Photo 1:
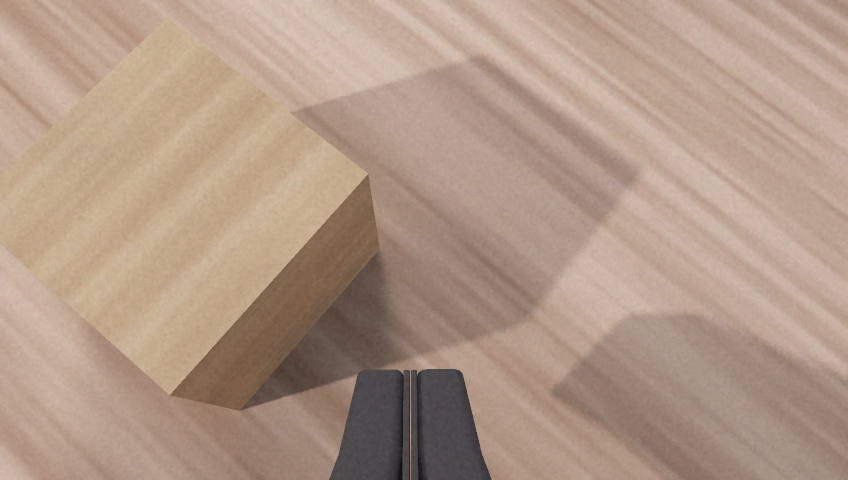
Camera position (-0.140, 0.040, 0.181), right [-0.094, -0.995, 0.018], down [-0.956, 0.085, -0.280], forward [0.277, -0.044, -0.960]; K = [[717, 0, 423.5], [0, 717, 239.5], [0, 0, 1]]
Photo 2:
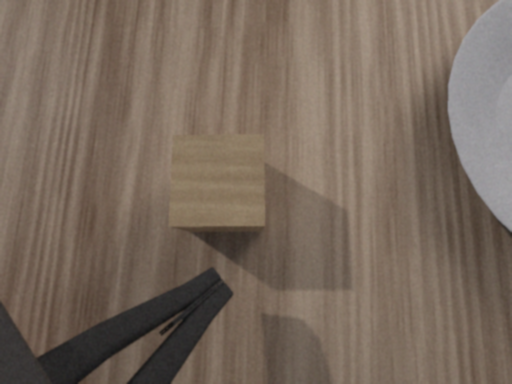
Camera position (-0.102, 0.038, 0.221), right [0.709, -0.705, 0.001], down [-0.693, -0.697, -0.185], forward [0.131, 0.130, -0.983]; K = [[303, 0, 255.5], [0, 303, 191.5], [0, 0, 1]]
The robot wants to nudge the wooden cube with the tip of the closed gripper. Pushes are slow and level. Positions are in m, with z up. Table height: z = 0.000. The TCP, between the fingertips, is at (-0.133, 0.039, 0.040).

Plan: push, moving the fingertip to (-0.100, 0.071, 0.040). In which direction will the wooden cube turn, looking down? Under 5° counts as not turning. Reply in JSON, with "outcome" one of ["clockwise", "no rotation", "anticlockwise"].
{"outcome": "no rotation"}

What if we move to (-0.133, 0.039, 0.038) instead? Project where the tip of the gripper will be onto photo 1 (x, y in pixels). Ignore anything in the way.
(410, 411)

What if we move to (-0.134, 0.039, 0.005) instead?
(410, 420)

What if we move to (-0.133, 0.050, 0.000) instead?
(368, 423)

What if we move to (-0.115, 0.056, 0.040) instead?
(317, 324)

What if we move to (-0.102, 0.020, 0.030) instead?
(486, 257)

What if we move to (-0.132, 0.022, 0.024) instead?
(490, 402)
